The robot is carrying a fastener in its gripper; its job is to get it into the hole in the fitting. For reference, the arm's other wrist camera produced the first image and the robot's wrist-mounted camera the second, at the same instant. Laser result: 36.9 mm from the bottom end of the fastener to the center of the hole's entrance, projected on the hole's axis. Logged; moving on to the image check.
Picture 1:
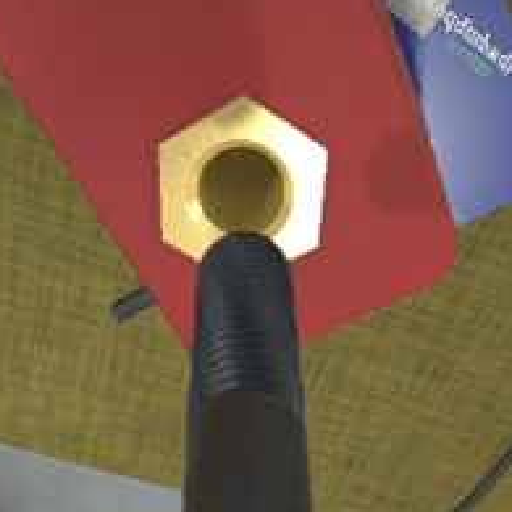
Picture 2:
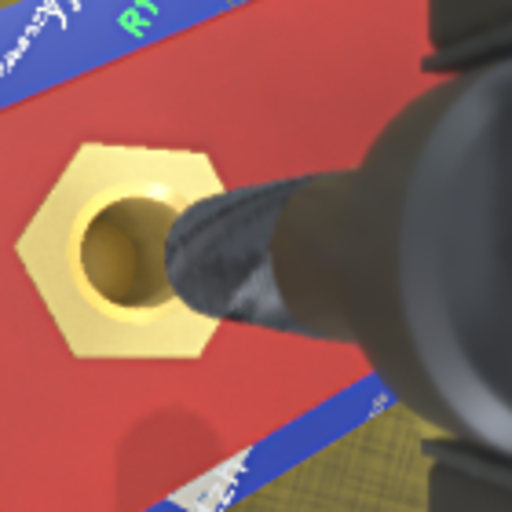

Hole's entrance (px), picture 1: (240, 197)
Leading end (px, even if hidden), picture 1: (244, 275)
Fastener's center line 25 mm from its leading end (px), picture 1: (245, 361)
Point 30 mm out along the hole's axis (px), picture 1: (233, 273)
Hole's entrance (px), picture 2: (141, 252)
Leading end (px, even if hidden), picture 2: (225, 255)
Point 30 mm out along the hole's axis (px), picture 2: (186, 241)
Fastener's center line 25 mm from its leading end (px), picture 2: (288, 255)
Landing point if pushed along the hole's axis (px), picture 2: (164, 266)
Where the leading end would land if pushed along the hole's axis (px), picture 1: (251, 179)

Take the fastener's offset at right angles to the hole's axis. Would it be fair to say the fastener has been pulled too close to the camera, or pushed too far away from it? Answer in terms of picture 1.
pulled

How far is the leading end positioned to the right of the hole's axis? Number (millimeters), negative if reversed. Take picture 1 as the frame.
+1.8

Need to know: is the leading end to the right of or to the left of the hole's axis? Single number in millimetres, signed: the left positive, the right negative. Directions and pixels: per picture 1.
-1.8

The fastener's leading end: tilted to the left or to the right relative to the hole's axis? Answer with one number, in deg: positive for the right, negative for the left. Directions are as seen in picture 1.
-2.4

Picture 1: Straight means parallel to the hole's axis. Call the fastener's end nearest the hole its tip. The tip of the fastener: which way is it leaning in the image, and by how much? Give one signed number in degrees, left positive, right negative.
2.4°
